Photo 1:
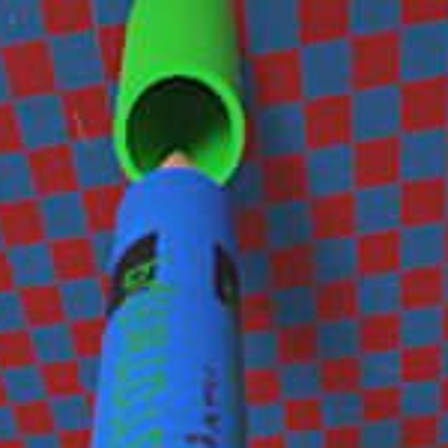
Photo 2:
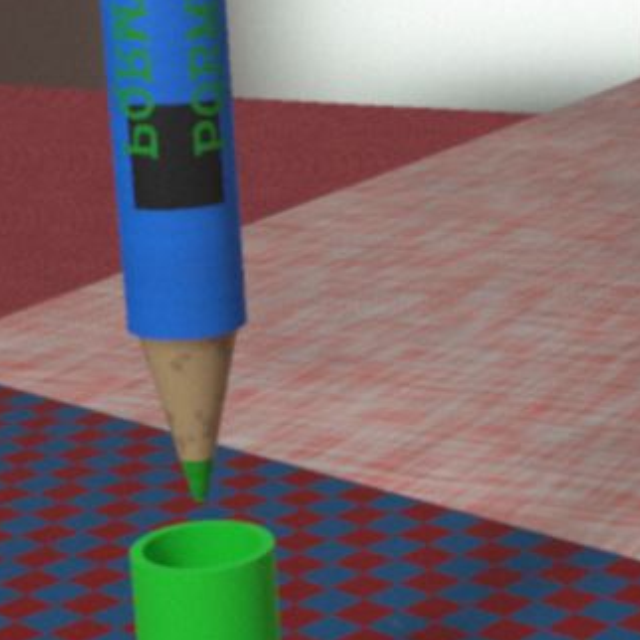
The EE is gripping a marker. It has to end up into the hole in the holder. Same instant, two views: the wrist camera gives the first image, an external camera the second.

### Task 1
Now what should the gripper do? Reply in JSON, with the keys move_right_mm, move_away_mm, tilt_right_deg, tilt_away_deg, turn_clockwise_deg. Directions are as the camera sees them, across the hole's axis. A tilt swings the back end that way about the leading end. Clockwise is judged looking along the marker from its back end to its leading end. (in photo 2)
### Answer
{"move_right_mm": -0.2, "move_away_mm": -0.1, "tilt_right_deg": 0, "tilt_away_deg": 0, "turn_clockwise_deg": 0}
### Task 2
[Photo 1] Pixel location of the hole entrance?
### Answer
(178, 135)
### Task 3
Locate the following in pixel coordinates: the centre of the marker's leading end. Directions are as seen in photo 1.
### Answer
(178, 155)
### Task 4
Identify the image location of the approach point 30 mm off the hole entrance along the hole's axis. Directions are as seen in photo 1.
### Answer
(176, 216)
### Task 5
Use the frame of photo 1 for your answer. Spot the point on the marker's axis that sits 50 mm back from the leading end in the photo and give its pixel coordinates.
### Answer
(173, 313)
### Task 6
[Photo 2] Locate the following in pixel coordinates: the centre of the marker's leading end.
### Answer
(200, 498)
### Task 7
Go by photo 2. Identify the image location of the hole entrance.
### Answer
(202, 546)
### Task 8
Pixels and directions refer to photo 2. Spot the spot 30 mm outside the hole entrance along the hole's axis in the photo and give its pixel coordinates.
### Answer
(187, 350)
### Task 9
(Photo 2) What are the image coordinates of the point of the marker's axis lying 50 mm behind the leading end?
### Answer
(175, 163)
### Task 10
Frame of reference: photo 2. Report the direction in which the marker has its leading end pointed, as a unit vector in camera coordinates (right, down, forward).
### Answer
[0.02, 0.97, 0.25]
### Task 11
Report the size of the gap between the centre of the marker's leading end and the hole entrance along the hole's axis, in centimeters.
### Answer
0.74 cm
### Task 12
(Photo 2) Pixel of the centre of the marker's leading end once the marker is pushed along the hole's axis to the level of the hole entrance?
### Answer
(203, 545)
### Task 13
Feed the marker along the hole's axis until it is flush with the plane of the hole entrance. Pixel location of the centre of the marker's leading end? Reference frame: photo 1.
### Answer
(178, 137)
